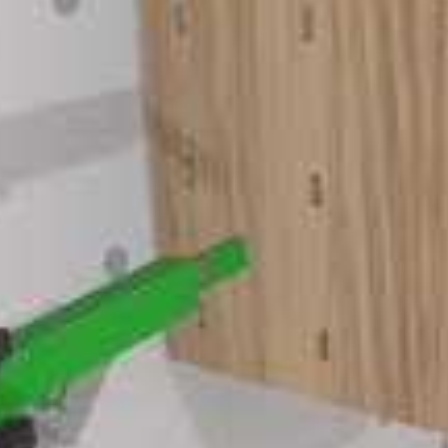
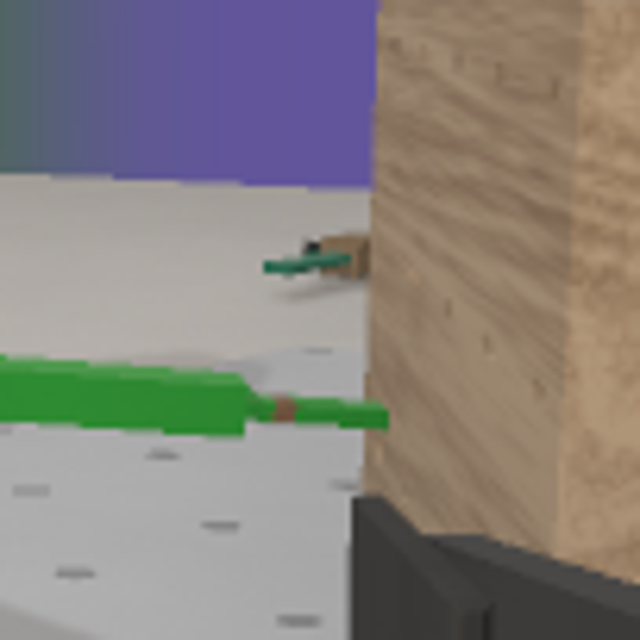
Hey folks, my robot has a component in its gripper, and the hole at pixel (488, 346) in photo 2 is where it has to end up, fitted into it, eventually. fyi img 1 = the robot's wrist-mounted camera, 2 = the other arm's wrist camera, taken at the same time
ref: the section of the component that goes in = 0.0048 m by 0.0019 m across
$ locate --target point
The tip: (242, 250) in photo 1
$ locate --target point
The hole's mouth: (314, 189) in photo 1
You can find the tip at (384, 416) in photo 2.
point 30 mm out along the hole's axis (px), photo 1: (173, 239)
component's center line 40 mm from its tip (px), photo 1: (49, 352)
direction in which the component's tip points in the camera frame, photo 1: [0.50, -0.30, 0.81]
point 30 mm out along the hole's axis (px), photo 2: (179, 343)
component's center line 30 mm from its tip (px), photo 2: (70, 393)
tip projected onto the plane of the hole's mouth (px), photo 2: (499, 417)
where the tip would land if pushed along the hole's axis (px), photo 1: (288, 232)
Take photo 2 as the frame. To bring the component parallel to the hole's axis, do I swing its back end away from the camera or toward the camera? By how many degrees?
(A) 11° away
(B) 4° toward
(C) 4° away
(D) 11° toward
C
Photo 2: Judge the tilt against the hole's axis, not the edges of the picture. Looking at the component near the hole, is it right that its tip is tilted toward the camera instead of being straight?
No
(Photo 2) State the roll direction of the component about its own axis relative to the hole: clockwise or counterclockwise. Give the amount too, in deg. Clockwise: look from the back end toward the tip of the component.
Unclear from this view: somewhere between 7° clockwise and 24° counterclockwise. A closer look or another angle would help.
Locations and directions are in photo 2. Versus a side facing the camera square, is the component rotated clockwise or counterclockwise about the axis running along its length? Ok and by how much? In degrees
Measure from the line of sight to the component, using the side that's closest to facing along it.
Hard to tell from this view: probably between 48° clockwise and 11° counterclockwise. A closer look or another angle would help.
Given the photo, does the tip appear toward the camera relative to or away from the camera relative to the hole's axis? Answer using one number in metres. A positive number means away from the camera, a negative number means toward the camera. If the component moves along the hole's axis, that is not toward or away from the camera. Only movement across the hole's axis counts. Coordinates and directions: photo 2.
-0.0063
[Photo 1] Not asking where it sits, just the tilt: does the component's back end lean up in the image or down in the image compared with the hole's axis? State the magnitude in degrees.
down, 5°
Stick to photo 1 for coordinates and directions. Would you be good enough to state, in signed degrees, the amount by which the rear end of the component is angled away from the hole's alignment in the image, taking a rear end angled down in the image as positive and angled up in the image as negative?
+5°
